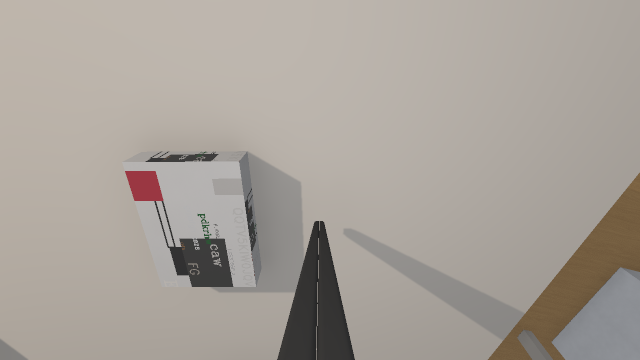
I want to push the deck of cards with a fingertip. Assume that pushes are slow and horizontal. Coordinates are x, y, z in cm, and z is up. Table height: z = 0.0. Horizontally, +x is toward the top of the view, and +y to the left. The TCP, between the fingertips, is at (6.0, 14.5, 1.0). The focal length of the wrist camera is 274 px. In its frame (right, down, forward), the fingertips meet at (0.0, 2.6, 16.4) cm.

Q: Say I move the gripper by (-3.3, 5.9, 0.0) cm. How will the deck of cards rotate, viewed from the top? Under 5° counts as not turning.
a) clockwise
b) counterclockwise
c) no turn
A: a
